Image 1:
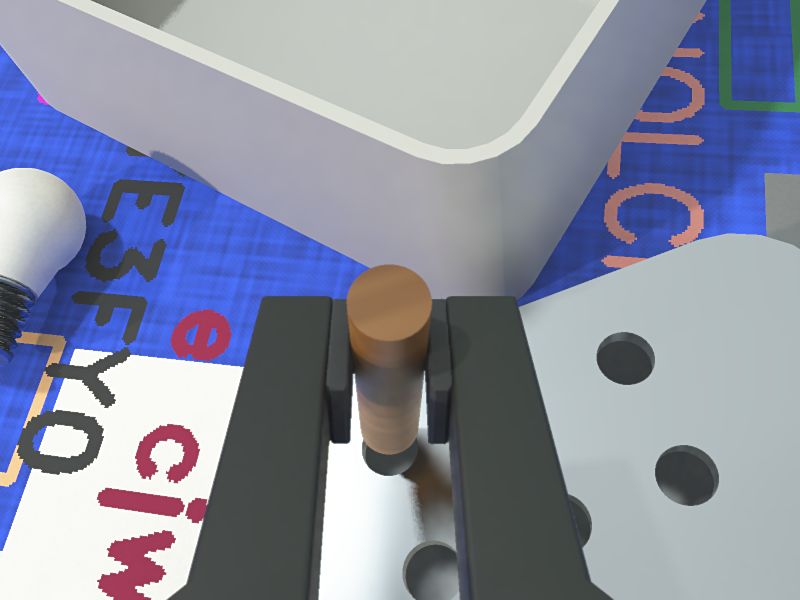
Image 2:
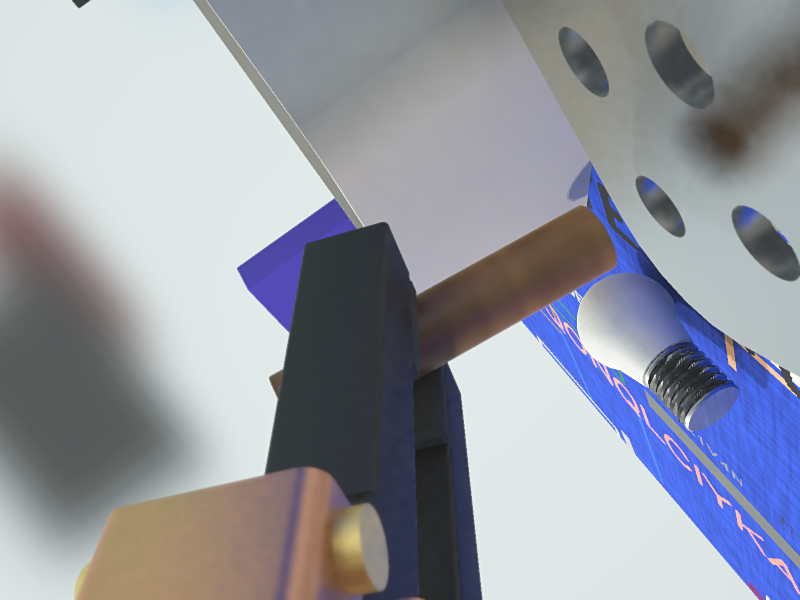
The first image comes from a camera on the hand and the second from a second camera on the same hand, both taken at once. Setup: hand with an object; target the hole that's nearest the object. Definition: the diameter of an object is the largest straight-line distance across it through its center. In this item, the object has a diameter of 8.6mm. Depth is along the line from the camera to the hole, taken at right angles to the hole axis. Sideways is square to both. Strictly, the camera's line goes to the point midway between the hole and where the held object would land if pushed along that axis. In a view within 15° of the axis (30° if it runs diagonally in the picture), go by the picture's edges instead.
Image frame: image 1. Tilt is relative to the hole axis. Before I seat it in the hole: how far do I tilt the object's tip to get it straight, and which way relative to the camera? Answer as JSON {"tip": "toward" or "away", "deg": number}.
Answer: {"tip": "toward", "deg": 4}

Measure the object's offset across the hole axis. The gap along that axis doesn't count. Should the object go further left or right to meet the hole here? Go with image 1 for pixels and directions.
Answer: left

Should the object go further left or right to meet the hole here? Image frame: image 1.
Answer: left

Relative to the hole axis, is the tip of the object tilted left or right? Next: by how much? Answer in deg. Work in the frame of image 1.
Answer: 8° left

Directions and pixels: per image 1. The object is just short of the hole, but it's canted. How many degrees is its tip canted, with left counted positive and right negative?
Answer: +8°
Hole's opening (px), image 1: (389, 447)
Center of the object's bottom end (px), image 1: (389, 425)
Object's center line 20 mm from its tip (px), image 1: (389, 377)
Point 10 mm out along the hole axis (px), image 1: (379, 428)
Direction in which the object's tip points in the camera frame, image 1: [-0.01, 0.44, 0.90]
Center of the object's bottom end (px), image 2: (595, 237)
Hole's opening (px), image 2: (659, 206)
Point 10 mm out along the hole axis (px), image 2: (591, 255)
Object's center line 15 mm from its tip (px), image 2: (486, 298)
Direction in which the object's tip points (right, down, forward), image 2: [0.87, -0.48, 0.10]
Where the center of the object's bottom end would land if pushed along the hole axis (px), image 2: (652, 196)
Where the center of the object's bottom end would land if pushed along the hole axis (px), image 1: (397, 441)

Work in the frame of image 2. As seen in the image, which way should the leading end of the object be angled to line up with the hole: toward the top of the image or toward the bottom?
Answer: top

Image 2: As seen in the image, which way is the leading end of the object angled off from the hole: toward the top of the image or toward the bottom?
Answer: bottom
